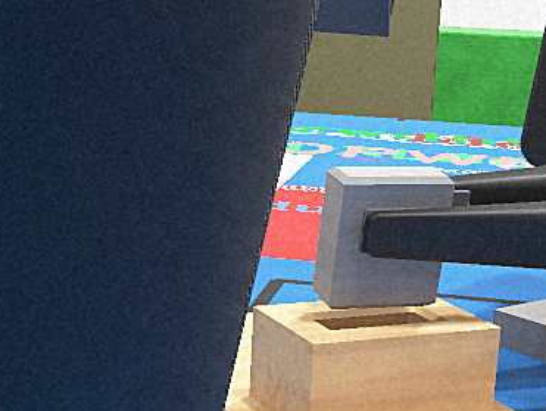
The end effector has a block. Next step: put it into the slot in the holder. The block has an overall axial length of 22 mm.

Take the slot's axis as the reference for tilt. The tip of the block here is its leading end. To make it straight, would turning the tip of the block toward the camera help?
Yes
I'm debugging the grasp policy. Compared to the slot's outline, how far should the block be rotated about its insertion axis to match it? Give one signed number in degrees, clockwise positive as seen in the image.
-5°
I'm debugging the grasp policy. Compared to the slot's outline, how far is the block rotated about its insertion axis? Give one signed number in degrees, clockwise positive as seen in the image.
5°
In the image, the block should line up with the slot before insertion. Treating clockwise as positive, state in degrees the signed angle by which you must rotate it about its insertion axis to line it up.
-5°
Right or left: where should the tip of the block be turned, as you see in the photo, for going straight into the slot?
right
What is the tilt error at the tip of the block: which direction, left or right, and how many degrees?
Left, 4°
